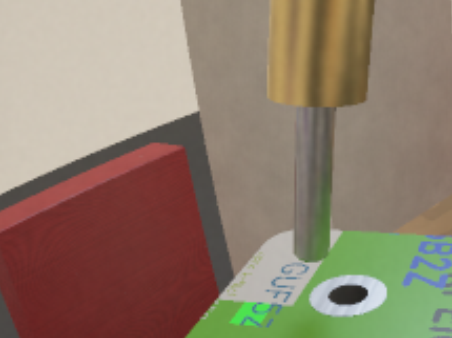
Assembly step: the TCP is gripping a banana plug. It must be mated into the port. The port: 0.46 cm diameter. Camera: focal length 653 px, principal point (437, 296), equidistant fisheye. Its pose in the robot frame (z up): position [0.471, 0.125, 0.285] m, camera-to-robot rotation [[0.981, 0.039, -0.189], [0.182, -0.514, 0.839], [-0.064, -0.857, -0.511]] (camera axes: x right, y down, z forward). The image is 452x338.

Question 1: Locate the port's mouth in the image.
(348, 295)

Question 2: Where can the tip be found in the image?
(311, 257)

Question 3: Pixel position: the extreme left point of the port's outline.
(328, 297)

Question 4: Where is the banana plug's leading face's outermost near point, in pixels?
(311, 262)

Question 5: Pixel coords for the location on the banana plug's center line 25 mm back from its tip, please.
(320, 27)

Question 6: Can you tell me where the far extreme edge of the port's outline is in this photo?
(346, 284)

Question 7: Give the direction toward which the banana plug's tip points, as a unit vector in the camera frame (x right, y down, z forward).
[-0.10, 0.87, 0.48]

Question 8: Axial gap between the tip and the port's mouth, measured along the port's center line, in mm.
5 mm

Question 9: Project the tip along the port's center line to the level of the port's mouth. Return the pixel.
(316, 297)

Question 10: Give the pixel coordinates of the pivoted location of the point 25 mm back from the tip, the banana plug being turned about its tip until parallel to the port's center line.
(285, 29)

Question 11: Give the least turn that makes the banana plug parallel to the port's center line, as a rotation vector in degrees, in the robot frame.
[4, -7, 0]

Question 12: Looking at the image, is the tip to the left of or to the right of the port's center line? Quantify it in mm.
Left, 4 mm

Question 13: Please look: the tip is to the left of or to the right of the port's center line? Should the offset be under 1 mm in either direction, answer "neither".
Left

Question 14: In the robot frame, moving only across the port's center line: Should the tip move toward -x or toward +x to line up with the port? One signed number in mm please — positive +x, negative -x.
+3

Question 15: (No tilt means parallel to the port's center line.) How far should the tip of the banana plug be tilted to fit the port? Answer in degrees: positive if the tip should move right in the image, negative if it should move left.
+8°

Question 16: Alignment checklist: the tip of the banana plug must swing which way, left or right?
right

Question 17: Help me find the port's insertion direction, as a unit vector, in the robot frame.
[-0.04, 0.01, -1.00]

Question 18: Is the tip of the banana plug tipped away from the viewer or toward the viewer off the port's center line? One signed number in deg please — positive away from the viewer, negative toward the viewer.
-1
